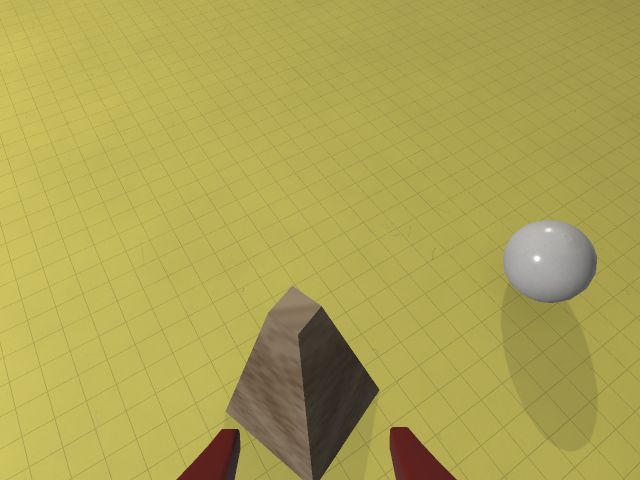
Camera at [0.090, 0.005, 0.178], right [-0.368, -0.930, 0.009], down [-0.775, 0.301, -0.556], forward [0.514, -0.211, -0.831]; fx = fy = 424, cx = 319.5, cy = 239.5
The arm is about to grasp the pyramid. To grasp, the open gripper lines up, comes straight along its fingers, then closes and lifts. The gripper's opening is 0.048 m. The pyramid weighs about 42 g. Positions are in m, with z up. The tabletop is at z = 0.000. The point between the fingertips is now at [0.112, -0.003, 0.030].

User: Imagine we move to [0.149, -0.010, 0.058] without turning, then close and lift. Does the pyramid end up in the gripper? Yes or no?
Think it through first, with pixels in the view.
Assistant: Open fingertips: [214, 292] and [367, 291]
Their height above the table: 0.058 m
Way in: clear.
The fingers overlap it by 0.037 m from their tips.
Width at the pads: 0.023 m
Once gripped, the pads press on it about 20° from head-on.
Weight: about 42 g
Center of mass: [302, 382]
The pads can hold that.
Answer: Yes
